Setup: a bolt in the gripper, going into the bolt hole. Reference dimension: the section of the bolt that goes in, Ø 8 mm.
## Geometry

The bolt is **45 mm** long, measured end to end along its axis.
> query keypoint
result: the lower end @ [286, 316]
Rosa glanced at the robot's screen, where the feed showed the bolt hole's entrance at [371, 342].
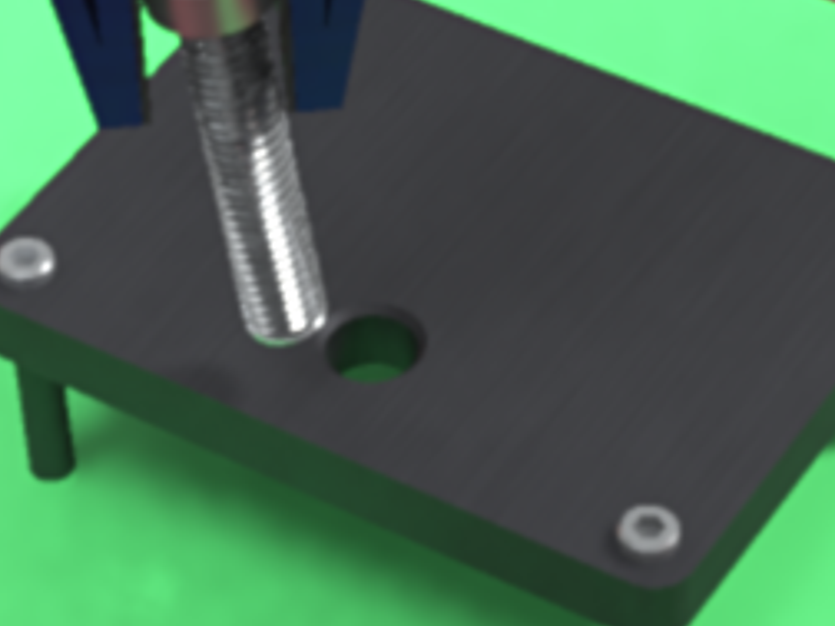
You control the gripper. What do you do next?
Swing the bolt's top 7° right, pivoting on its lower end. Move the bolt 8 mm right and 4 mm away from the camera. Then push it straight in.
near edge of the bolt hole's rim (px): [373, 376]
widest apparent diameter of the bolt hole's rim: 95 px
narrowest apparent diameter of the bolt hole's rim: 67 px
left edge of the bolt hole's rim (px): [323, 344]
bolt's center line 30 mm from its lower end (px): [232, 76]
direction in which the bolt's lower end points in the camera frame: [0.16, 0.57, 0.81]
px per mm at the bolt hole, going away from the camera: 7.3
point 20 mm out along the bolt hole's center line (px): [365, 186]
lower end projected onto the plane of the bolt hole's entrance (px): [289, 373]
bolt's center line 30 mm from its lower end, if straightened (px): [271, 70]
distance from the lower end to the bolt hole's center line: 9 mm
